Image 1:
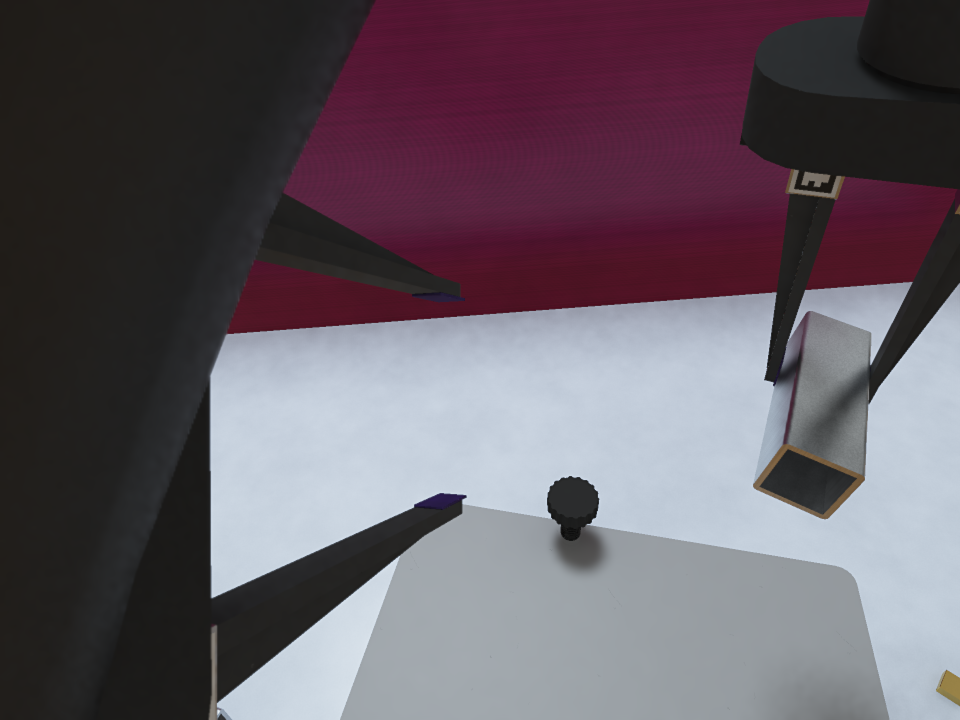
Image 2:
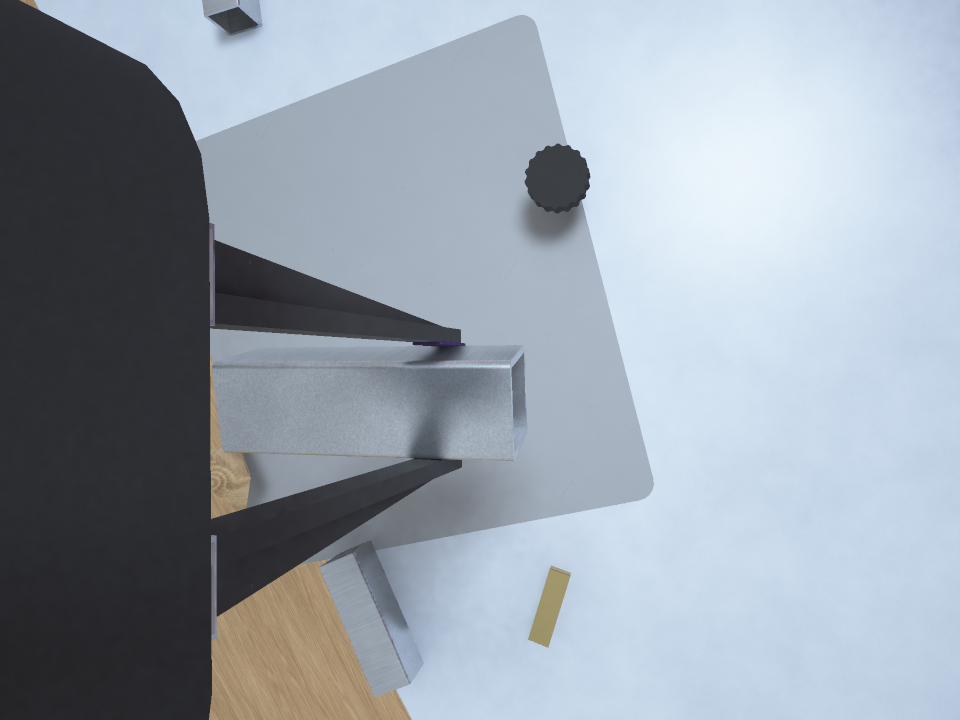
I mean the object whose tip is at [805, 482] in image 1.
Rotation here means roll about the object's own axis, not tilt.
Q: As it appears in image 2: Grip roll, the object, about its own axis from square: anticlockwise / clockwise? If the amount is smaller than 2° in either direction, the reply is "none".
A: anticlockwise

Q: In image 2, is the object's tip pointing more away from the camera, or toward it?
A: away

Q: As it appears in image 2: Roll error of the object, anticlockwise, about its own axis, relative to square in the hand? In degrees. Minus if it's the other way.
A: 11

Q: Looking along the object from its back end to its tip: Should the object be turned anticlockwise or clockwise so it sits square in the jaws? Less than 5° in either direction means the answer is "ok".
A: clockwise

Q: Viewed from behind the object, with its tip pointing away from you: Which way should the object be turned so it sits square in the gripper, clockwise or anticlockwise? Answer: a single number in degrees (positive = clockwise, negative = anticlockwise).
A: 11

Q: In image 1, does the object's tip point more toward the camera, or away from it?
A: toward
